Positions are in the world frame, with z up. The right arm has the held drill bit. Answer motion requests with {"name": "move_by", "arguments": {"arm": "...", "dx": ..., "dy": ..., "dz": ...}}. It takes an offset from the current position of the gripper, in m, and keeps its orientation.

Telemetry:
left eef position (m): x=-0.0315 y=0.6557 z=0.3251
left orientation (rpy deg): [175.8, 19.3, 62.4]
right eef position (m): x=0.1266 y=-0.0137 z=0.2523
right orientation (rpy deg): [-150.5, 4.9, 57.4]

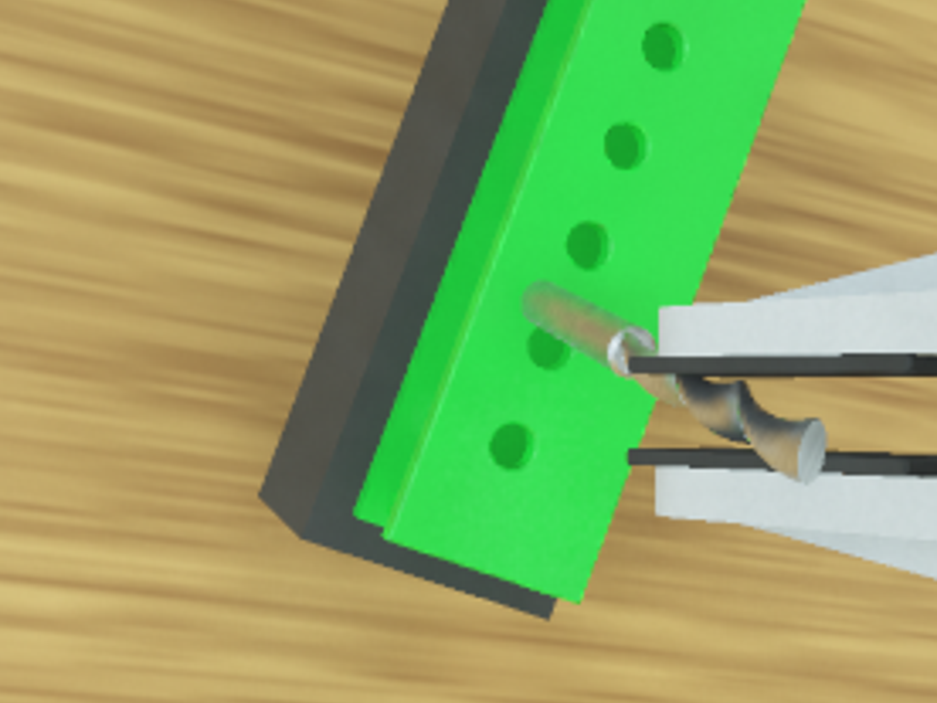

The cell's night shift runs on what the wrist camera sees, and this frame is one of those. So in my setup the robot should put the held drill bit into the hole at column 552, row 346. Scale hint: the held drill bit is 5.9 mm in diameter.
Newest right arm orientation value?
[-150.5, 4.9, 57.4]
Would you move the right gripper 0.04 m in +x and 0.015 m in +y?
{"name": "move_by", "arguments": {"arm": "right", "dx": 0.0400, "dy": 0.0150, "dz": 0.0000}}
